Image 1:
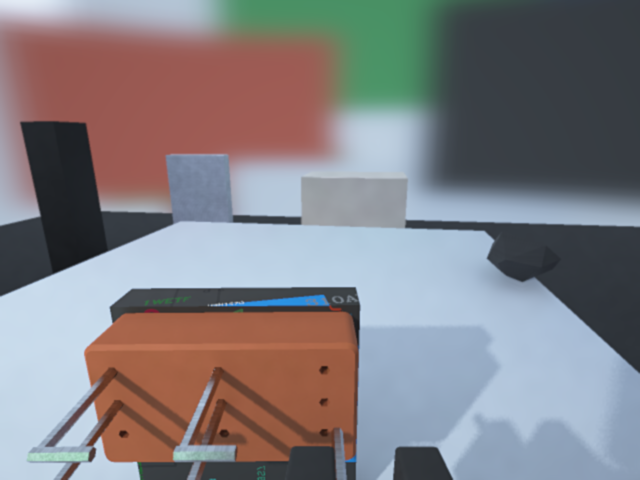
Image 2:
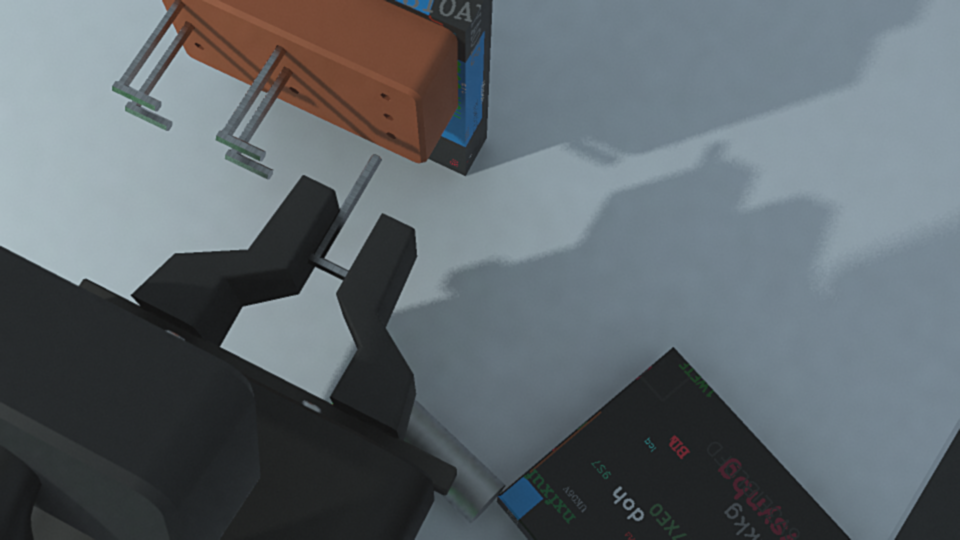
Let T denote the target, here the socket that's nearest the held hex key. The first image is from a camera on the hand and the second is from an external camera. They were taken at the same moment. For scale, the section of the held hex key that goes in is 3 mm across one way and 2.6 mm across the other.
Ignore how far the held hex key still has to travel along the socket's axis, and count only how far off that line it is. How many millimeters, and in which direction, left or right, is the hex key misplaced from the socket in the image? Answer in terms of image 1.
3.0 mm, right
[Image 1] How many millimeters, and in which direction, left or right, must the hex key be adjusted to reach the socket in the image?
3.0 mm, left
